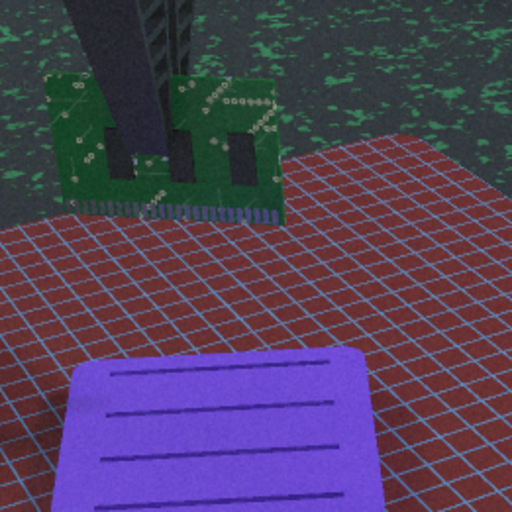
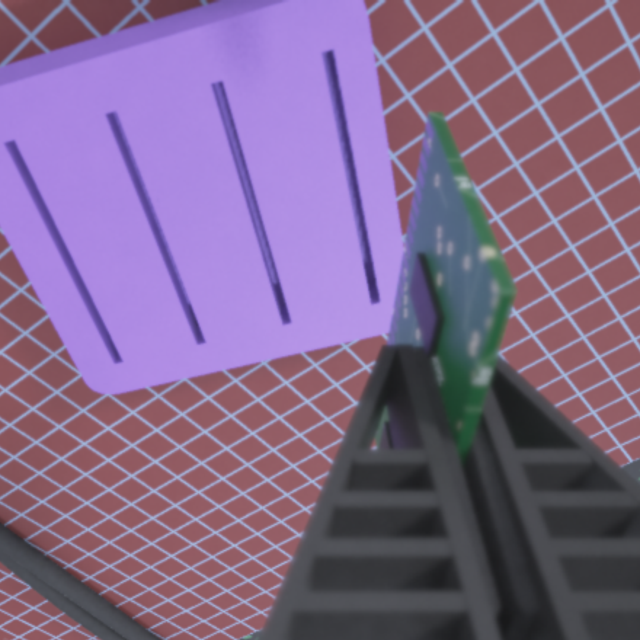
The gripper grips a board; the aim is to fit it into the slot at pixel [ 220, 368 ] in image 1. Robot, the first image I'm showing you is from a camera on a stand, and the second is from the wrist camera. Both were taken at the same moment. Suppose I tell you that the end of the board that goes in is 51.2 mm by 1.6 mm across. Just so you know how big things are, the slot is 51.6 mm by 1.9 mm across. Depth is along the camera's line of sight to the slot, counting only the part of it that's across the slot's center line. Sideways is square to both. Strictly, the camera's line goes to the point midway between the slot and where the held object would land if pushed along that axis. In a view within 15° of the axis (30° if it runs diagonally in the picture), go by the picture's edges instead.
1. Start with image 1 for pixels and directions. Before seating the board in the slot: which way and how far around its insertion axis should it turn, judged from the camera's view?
counterclockwise 16°

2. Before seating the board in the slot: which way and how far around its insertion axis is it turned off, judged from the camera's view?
clockwise 16°

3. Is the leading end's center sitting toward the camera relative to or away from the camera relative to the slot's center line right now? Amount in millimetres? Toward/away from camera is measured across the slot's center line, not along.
2.6 mm away

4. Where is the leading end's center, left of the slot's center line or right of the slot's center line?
left

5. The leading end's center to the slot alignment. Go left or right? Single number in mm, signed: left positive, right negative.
-7.6
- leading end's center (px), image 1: (174, 218)
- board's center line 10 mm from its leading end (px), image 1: (169, 178)
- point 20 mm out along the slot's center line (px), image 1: (214, 293)
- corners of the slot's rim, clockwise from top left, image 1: (111, 371), (328, 359), (329, 364), (110, 376)
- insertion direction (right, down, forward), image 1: [0.04, 0.86, 0.51]
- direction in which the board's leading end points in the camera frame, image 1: [0.07, 0.85, 0.53]
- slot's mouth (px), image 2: (354, 192)
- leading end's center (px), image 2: (401, 291)
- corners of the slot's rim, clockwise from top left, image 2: (321, 54), (334, 50), (380, 301), (370, 303)
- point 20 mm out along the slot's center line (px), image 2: (372, 260)
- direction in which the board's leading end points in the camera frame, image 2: [0.00, -0.69, 0.72]
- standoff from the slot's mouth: 38.2 mm
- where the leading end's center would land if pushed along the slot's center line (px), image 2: (359, 150)
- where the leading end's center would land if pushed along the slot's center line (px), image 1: (187, 365)

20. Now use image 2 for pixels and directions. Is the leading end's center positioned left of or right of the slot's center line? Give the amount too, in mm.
2.7 mm right
